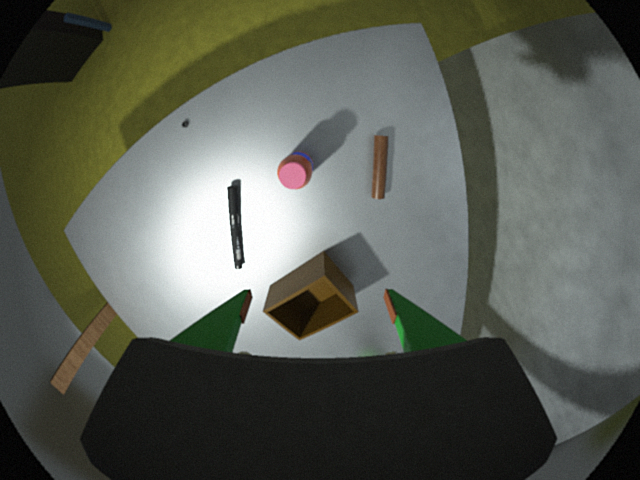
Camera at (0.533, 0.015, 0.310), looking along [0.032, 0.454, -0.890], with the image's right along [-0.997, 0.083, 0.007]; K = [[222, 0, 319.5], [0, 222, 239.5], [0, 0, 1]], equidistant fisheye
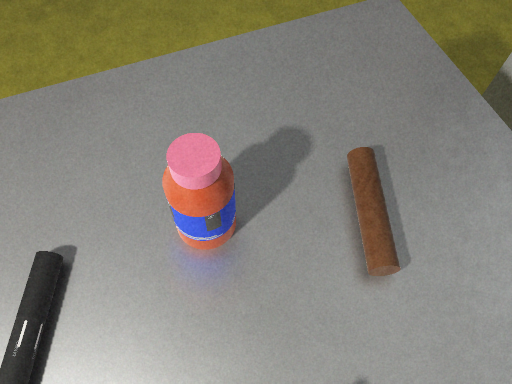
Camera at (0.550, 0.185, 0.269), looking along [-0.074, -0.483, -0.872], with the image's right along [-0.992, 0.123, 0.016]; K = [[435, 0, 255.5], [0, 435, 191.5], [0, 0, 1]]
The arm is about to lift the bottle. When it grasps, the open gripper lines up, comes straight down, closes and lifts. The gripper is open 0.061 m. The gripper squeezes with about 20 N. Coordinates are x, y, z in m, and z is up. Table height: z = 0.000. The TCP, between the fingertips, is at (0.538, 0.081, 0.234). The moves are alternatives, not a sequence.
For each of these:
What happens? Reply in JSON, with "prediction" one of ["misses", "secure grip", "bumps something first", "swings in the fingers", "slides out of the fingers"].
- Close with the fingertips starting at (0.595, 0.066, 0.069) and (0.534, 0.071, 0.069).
{"prediction": "slides out of the fingers"}
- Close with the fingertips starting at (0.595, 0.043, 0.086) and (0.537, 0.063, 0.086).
{"prediction": "misses"}
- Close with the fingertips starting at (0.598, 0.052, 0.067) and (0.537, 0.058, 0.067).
{"prediction": "secure grip"}
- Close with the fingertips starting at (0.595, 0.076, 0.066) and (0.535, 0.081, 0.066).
{"prediction": "misses"}
